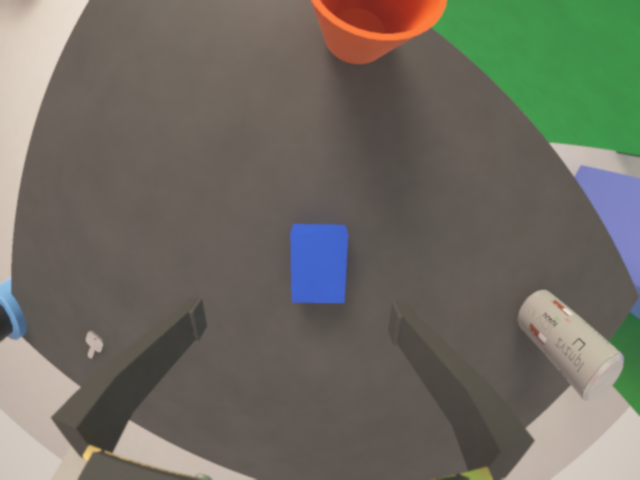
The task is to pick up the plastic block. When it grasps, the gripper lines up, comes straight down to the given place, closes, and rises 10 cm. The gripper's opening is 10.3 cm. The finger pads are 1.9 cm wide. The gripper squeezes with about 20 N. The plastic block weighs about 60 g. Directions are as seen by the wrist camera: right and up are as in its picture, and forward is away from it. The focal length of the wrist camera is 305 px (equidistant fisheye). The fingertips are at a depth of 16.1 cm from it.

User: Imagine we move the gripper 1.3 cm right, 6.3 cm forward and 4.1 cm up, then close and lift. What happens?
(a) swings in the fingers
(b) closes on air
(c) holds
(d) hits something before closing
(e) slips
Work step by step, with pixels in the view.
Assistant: Open fingertips: (251, 239) and (389, 240)
Their height above the table: 3.4 cm
Way in: clear.
Between the pads: nothing. They close 0.8 cm short of it.
Answer: b
